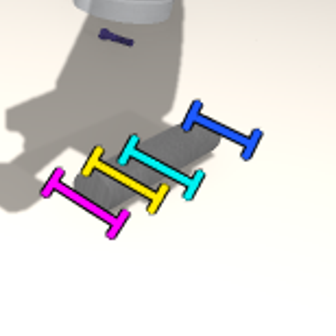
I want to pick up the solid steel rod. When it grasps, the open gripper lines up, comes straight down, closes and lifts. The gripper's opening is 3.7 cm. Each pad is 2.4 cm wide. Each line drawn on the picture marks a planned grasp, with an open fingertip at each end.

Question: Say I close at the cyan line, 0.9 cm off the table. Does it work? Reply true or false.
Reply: true
